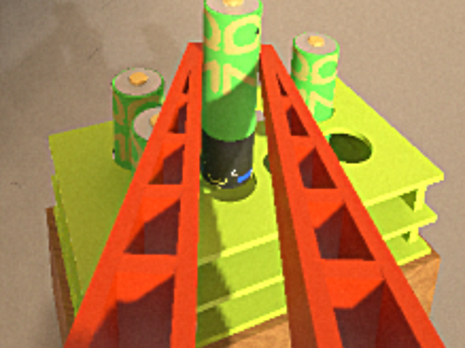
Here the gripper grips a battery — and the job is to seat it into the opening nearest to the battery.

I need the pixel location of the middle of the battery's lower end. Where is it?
[226, 169]
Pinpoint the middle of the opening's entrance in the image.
[228, 179]
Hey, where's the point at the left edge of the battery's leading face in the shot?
[199, 168]
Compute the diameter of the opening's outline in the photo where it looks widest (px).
57 px
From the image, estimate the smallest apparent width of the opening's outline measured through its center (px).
42 px
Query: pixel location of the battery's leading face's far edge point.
[226, 151]
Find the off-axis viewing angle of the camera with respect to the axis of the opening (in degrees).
47°
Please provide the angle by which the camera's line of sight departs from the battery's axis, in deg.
48°
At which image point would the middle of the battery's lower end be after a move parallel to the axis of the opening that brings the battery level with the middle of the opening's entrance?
[225, 177]
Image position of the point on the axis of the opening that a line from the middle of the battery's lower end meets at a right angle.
[228, 172]
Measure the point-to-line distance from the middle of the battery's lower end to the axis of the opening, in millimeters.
1.1 mm
